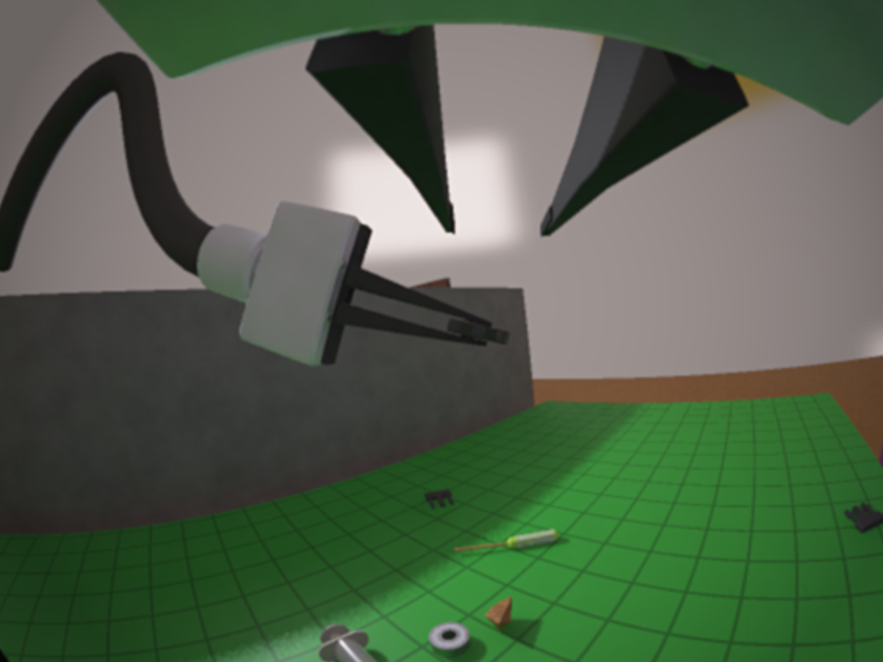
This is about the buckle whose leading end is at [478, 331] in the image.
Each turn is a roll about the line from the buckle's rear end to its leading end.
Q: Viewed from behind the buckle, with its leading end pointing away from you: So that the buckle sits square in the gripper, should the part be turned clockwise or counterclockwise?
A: Counterclockwise
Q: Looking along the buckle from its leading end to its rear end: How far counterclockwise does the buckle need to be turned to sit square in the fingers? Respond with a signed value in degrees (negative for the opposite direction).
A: -2
